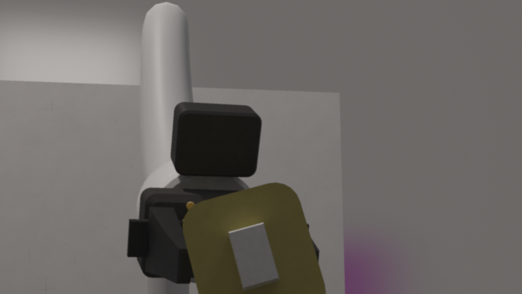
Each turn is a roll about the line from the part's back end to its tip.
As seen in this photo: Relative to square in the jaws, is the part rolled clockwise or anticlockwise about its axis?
anticlockwise
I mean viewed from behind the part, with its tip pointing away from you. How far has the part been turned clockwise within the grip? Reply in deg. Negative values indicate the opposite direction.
14
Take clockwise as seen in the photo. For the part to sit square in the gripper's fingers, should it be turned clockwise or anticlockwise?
clockwise
